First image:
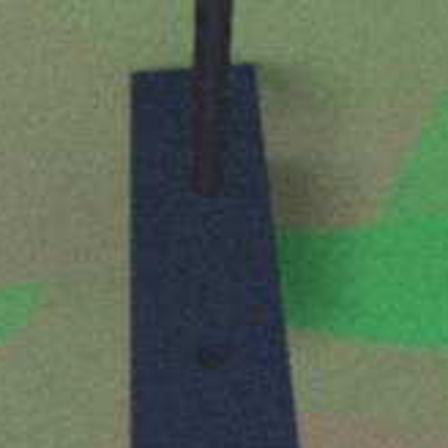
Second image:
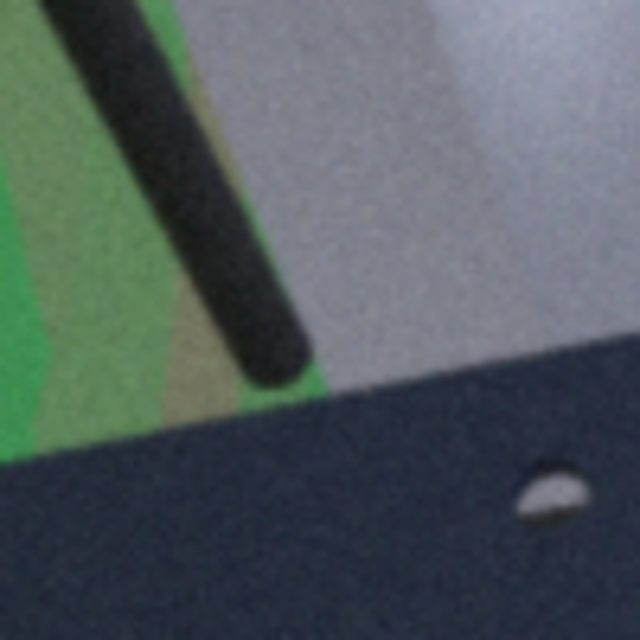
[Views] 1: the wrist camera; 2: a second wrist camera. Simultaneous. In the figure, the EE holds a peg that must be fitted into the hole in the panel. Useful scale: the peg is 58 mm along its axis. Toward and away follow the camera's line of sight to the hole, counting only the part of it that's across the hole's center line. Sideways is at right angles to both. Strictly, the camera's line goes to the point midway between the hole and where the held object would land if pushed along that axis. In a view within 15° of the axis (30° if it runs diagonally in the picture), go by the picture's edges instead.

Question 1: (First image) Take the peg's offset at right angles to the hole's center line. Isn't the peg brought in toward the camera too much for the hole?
No
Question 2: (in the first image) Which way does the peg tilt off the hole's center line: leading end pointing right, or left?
Left
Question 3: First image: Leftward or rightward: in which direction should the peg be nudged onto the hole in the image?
Leftward
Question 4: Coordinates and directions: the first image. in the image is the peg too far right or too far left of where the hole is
too far right
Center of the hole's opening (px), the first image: [212, 355]
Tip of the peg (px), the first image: [206, 190]
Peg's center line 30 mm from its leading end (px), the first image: [213, 30]
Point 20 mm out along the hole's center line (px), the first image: [203, 264]
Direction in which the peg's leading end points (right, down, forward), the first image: [-0.03, 0.80, 0.60]
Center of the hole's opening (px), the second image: [547, 493]
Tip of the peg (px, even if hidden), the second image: [279, 364]
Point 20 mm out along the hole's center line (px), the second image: [478, 357]
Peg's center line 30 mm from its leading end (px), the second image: [129, 80]
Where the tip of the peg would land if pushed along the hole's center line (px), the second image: [370, 512]
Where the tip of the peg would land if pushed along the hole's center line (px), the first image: [216, 291]
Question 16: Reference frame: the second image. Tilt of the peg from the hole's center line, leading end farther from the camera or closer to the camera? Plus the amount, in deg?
Closer, 5 degrees
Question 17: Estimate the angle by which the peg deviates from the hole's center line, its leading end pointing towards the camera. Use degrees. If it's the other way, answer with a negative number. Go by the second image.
5
